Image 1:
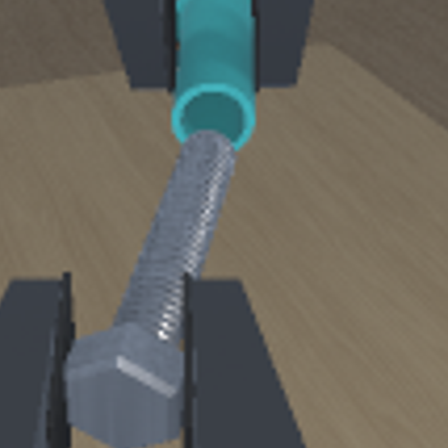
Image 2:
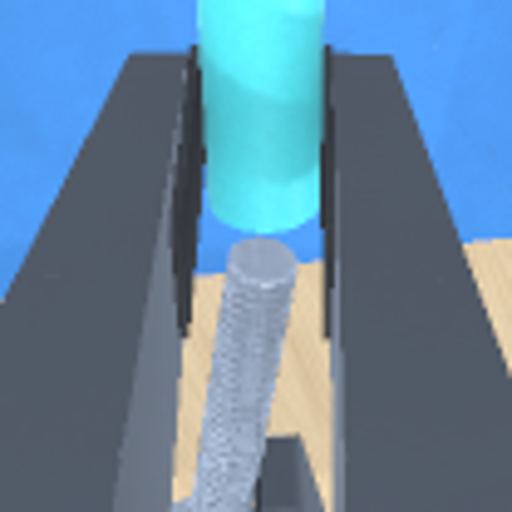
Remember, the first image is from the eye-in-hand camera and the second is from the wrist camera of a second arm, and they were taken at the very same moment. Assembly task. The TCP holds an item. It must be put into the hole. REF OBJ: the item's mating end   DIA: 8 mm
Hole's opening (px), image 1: [213, 120]
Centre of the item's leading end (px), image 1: [209, 153]
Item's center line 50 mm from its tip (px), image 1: [123, 397]
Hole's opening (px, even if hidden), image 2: [265, 196]
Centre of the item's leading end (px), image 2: [263, 258]
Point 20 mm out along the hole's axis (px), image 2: [268, 336]
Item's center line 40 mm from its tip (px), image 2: [221, 499]
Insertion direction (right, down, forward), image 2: [-0.01, -0.81, -0.59]
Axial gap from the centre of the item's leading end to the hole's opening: 8.6 mm
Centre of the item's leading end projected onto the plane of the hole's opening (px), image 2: [262, 194]
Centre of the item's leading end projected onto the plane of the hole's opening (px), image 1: [210, 122]
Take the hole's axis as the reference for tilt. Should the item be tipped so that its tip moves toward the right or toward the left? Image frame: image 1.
Its tip should move toward the left.
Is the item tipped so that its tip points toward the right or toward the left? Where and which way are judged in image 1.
Its tip points toward the right.
